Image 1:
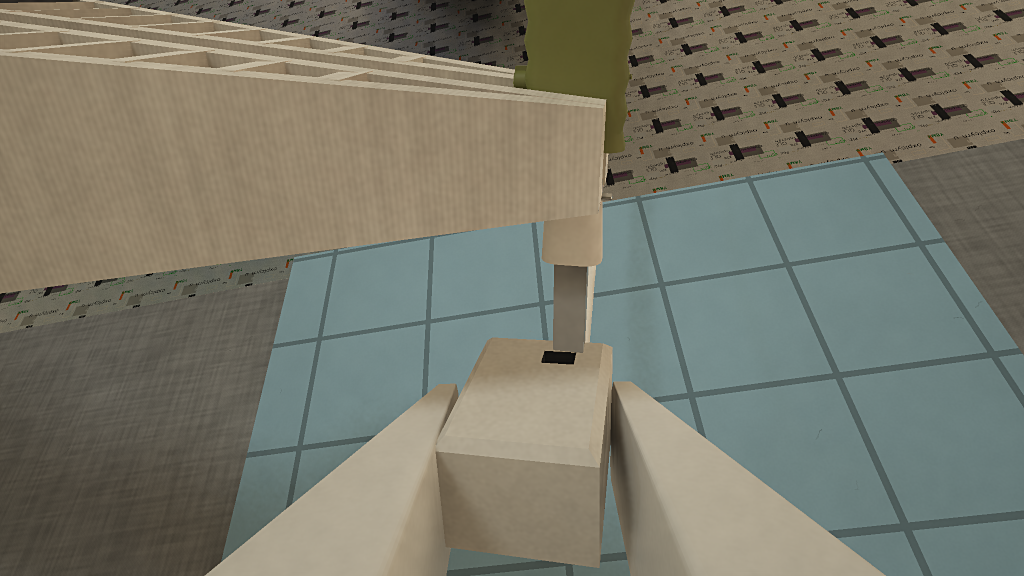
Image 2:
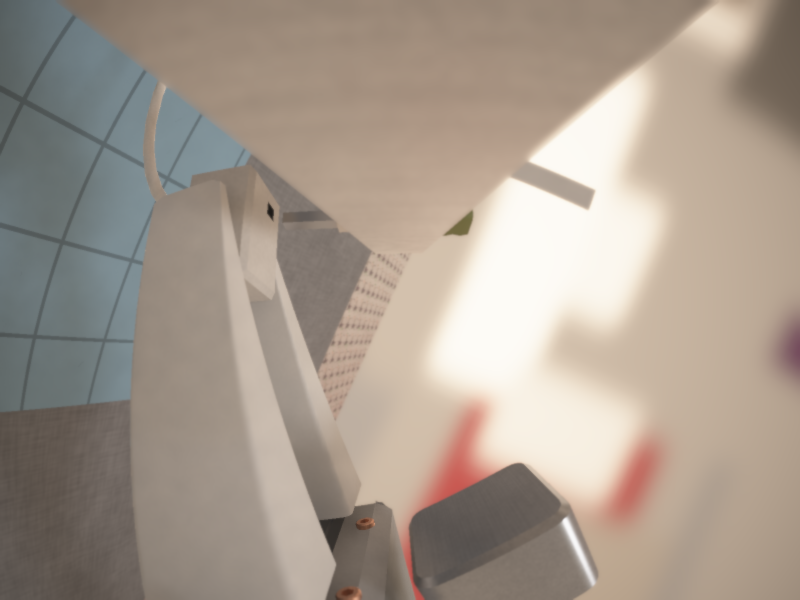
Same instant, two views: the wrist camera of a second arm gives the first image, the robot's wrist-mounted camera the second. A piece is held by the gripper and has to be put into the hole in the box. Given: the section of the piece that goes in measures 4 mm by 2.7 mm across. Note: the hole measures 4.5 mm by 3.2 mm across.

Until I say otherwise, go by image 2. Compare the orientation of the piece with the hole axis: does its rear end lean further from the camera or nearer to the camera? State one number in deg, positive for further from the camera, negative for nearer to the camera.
1.4
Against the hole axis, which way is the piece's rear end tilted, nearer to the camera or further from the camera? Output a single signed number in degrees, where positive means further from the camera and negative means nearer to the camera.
1.4
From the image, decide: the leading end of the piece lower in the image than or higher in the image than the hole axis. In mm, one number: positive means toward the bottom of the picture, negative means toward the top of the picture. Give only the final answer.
2.7
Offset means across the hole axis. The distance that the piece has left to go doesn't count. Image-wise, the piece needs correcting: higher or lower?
Higher
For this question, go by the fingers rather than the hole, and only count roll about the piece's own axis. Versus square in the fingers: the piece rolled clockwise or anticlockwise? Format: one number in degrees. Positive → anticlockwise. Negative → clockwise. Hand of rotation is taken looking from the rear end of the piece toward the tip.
0.0
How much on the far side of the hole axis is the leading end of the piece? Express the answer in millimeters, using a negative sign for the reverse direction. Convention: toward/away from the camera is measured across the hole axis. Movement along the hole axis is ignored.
0.5
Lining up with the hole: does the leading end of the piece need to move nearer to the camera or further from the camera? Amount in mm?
Nearer, 0.5 mm
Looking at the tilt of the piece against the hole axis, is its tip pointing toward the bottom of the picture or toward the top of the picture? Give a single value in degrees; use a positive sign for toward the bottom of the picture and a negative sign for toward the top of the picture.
-3.4
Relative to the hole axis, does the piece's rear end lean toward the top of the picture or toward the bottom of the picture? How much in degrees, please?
Down, 3.4°
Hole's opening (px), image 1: [558, 357]
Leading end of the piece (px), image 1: [569, 346]
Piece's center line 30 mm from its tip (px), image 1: [576, 112]
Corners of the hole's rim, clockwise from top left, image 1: [544, 350], [576, 352], [573, 364], [540, 362]
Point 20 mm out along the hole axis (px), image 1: [554, 217]
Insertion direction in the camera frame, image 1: [0.06, 0.92, 0.39]
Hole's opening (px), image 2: [270, 211]
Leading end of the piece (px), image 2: [284, 221]
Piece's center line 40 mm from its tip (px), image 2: [457, 217]
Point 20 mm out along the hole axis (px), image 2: [354, 202]
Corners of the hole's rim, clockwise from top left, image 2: [268, 201], [274, 210], [273, 221], [266, 213]
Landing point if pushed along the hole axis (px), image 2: [272, 222]
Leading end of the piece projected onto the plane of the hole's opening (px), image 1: [569, 366]
